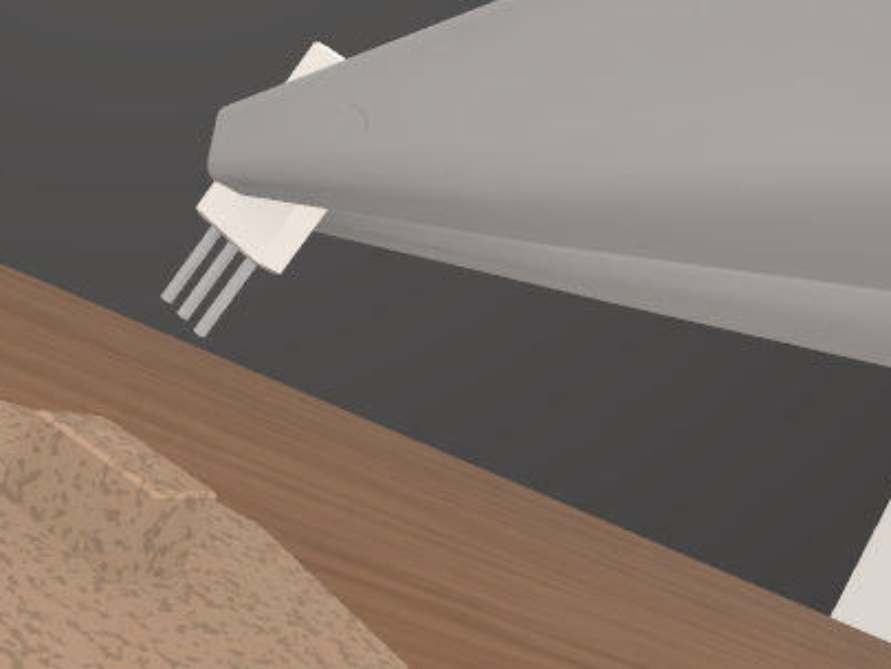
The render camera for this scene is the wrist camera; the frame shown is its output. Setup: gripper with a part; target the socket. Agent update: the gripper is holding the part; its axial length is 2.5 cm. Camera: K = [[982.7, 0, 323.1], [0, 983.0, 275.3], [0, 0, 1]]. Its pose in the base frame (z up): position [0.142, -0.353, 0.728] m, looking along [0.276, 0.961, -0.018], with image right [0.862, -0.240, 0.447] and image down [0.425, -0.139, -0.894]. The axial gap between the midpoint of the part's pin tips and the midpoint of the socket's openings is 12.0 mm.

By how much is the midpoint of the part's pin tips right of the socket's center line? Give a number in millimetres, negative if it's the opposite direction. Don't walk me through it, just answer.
-1.0
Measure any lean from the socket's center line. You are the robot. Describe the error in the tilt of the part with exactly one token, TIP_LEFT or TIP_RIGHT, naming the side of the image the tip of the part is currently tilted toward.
TIP_LEFT
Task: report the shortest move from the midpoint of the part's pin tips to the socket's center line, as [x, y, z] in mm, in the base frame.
[0.9, -0.9, 0.0]
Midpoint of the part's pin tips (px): (182, 316)
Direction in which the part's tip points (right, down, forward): [-0.59, 0.80, 0.11]
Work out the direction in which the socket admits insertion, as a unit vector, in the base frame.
[0.00, 0.00, -1.00]
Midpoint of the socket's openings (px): (129, 450)
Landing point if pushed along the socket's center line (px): (118, 443)
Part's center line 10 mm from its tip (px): (251, 220)
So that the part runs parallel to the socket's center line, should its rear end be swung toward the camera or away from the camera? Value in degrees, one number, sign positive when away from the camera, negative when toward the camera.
+6.2
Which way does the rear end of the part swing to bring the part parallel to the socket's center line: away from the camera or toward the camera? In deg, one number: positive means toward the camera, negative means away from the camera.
-6.2
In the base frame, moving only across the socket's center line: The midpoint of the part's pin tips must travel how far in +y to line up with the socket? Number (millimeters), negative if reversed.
-0.9
